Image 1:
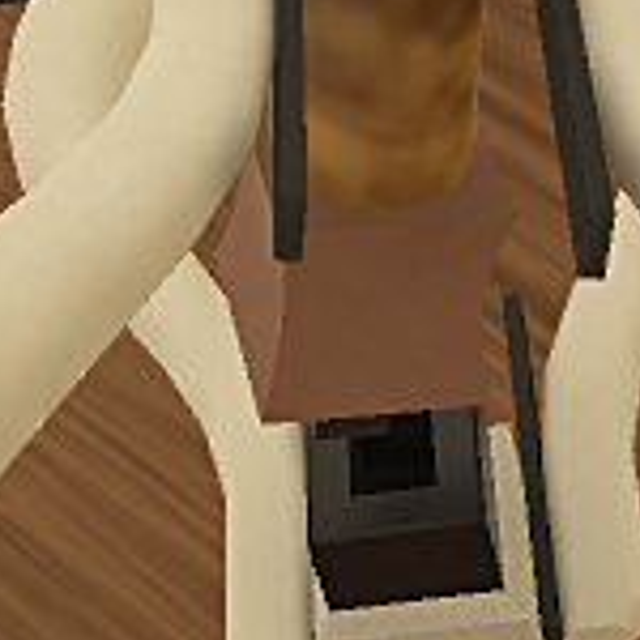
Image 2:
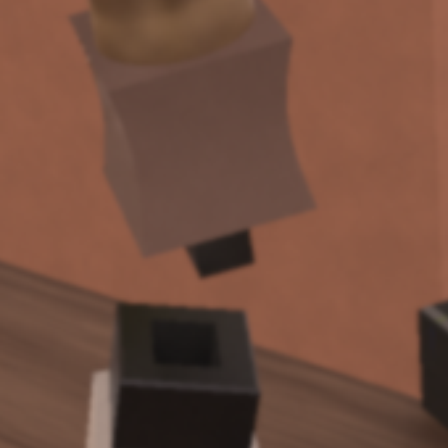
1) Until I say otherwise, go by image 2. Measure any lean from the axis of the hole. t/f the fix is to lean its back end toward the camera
false

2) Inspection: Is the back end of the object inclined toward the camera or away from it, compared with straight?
The back end is inclined 7° toward the camera.

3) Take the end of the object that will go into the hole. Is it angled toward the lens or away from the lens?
Away from the lens

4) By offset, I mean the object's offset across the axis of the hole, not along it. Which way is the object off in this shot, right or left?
It's off to the right.

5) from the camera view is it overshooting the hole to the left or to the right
to the right

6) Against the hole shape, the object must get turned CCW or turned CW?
CW

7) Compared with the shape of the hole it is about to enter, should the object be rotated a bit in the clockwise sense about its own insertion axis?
Yes

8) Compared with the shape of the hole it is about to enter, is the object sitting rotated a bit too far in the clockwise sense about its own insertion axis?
No

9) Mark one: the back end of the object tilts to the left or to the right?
left

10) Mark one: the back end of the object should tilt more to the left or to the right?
right

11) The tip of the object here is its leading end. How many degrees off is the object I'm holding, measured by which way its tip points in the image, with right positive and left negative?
15°

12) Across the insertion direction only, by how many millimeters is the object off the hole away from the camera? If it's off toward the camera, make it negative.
+3.1 mm

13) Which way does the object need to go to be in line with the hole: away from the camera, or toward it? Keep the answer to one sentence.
It needs to go toward the camera.

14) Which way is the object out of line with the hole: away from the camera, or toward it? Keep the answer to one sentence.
It is out of line away from the camera.
